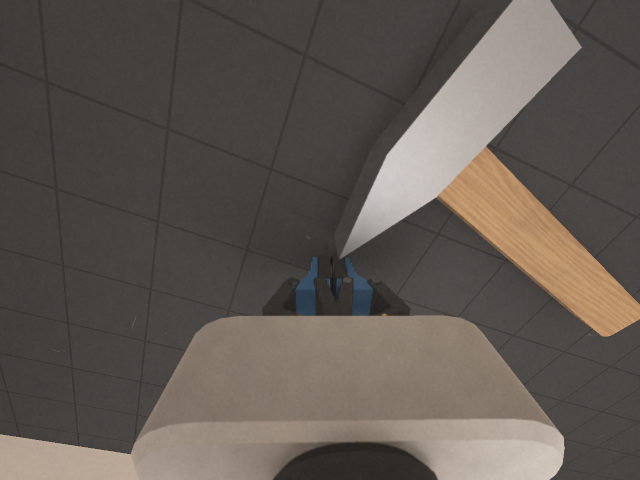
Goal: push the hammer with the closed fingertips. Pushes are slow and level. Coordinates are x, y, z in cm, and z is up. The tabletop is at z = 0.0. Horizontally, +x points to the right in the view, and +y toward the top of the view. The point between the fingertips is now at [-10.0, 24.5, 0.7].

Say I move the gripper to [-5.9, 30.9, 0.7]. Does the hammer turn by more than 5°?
Yes
